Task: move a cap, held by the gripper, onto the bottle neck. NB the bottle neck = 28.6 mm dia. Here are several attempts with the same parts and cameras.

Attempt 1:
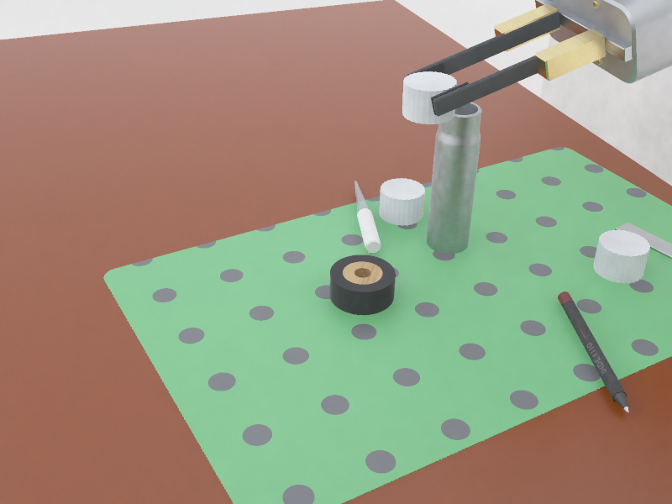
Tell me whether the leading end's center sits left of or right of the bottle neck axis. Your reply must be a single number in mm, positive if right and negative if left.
-22.0
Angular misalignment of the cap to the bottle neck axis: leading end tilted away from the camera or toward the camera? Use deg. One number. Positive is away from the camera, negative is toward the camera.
-0.2
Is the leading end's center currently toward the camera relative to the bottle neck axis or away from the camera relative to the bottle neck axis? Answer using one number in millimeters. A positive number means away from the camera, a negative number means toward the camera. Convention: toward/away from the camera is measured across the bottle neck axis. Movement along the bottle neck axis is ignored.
-15.0
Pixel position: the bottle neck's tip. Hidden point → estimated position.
x=461, y=108
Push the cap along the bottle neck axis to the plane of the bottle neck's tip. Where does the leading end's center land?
x=428, y=114

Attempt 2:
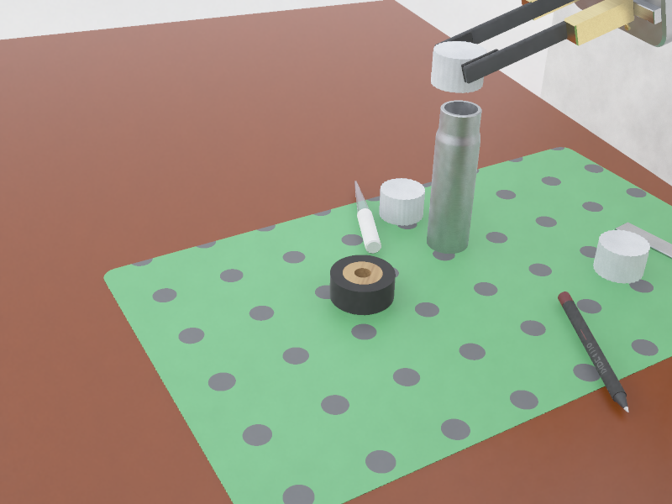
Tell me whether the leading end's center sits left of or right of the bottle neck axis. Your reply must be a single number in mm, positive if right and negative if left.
-4.7
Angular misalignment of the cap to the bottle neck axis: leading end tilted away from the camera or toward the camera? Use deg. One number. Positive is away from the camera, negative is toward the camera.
0.0
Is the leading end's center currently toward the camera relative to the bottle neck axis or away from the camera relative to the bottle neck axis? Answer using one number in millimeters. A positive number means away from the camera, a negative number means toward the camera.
2.2
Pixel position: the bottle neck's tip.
x=461, y=108
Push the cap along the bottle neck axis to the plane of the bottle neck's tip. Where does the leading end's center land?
x=454, y=106
